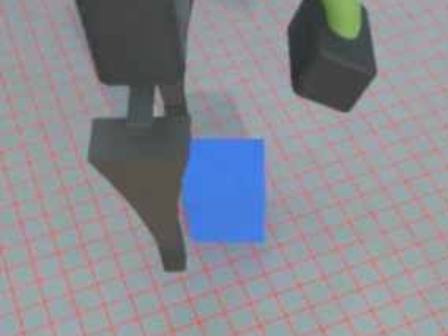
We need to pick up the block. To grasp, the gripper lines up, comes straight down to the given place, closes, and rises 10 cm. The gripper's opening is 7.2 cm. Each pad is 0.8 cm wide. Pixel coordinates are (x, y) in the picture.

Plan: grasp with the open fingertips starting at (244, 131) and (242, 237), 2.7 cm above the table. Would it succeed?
Yes
